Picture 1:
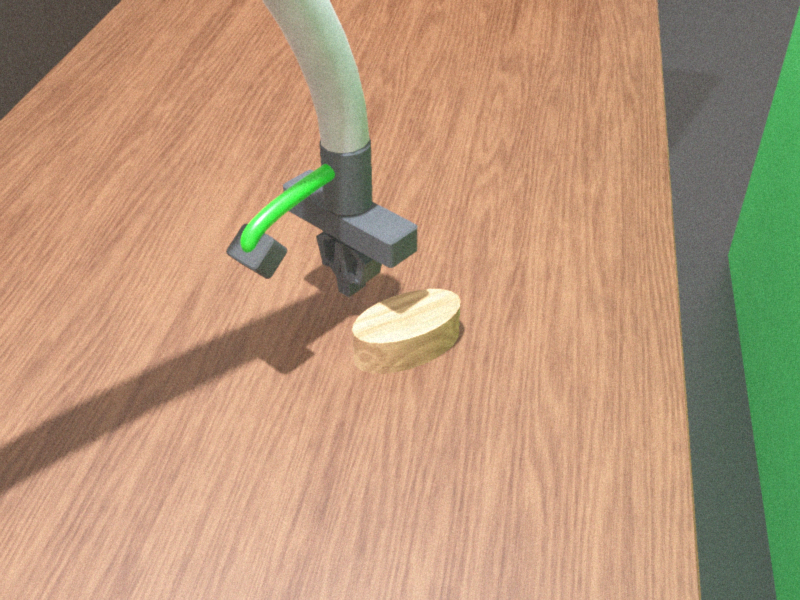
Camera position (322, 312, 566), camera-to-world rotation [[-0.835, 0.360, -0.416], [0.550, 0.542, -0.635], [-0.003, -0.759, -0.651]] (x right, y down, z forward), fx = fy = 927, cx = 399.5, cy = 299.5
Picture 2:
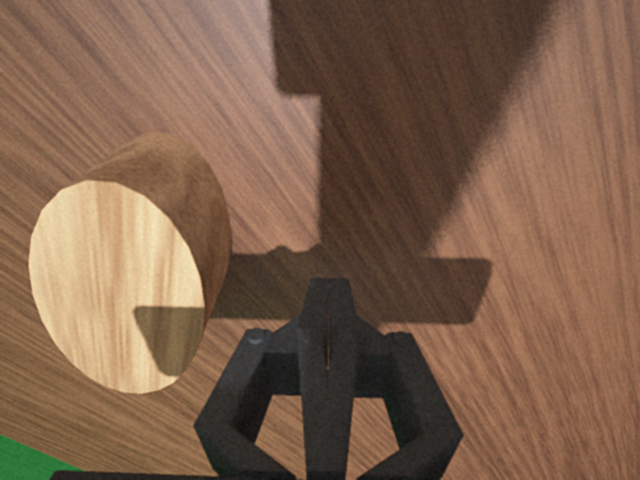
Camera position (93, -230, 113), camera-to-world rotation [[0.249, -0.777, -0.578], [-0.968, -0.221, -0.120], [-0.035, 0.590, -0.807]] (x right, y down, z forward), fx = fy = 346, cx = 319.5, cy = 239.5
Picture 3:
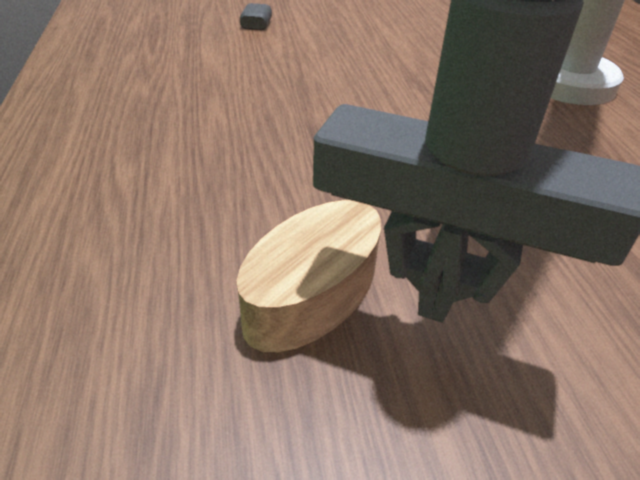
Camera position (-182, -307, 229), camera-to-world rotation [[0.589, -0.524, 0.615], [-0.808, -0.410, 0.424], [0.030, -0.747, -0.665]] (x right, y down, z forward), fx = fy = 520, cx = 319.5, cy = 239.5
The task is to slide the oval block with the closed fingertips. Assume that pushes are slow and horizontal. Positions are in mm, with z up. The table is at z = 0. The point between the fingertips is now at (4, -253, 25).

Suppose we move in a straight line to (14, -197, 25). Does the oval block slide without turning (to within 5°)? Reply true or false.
false
